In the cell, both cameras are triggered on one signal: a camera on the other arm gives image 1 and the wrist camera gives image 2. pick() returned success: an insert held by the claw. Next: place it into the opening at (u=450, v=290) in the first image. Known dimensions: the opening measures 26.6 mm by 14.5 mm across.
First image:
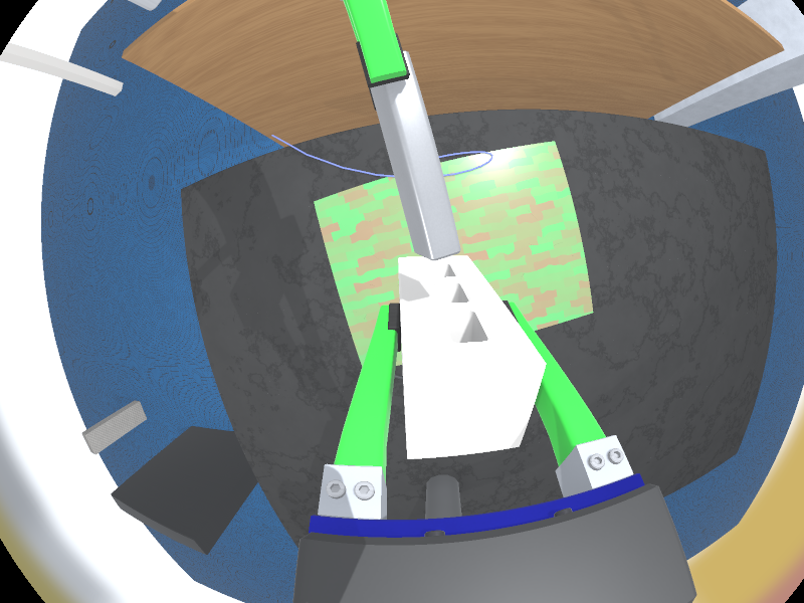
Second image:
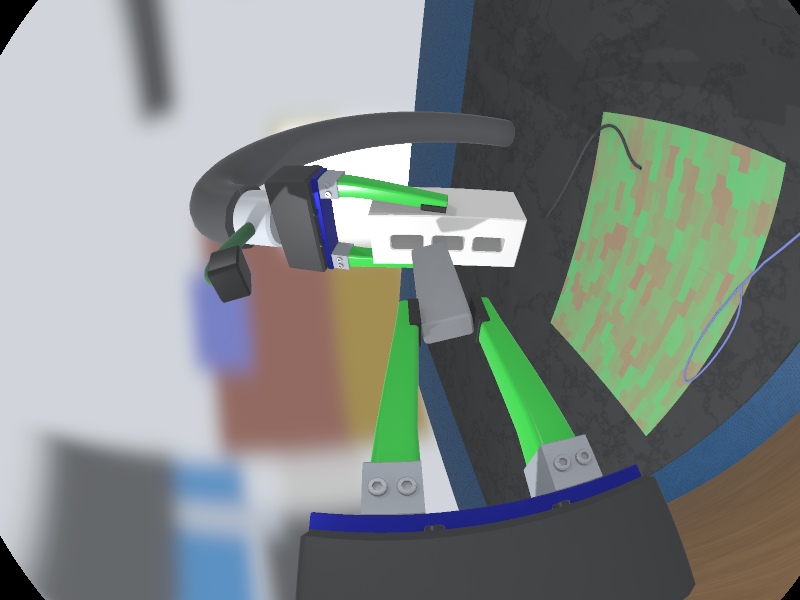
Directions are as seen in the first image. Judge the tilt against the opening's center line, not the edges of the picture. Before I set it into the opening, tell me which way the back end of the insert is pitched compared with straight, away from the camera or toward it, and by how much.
Away from the camera by 3°

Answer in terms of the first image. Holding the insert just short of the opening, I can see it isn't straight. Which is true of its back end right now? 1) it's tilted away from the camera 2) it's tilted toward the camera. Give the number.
1

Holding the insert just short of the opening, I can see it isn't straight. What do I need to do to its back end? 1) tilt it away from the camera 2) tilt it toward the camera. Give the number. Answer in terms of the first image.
2

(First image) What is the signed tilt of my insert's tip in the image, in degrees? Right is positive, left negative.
14°

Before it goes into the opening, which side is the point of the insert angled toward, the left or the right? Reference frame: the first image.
It's angled toward the right.

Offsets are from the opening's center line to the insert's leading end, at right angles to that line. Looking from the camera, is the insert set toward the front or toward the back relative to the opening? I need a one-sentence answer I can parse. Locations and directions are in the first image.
It is set toward the front.

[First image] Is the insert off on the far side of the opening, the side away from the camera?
No

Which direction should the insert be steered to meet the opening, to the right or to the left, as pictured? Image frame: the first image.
It should be steered to the right.

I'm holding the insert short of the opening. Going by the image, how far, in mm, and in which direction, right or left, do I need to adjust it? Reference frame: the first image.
7.0 mm, right
